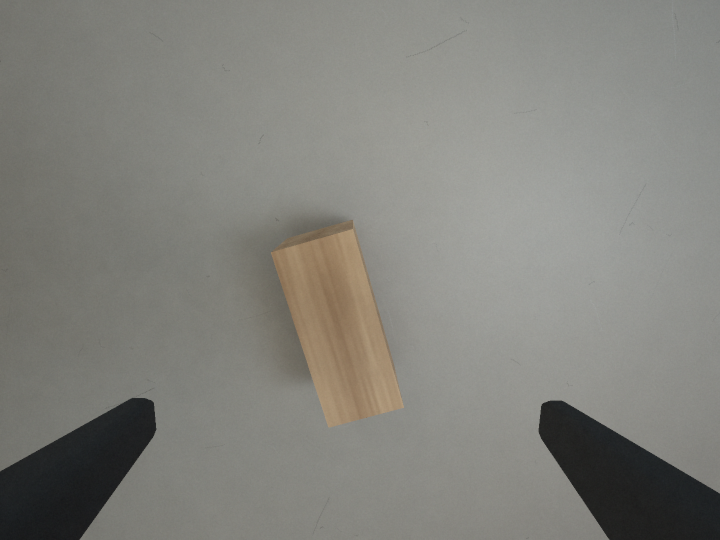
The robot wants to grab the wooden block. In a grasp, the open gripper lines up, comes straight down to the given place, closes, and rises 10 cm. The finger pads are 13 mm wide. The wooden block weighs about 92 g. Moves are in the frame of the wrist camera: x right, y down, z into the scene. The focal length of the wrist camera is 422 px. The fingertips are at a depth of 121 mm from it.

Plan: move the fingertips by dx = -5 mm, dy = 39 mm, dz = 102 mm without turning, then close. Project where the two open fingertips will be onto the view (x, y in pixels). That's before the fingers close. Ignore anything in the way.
[239, 423] and [448, 424]

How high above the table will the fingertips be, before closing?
26 mm

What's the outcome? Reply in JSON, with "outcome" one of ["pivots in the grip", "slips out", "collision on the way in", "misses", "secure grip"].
{"outcome": "misses"}

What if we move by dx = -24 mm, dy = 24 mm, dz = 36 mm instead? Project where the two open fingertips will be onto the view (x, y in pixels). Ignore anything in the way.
[135, 447] and [433, 448]

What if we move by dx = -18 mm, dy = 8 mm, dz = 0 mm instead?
[91, 443] and [477, 445]
